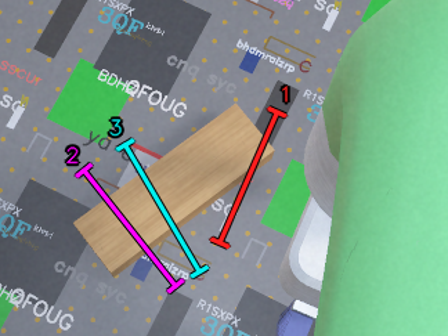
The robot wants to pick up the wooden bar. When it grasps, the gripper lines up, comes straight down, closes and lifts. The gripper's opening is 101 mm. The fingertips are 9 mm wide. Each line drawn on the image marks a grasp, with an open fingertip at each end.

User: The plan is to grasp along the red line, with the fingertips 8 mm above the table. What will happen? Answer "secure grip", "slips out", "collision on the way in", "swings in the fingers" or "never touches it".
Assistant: slips out
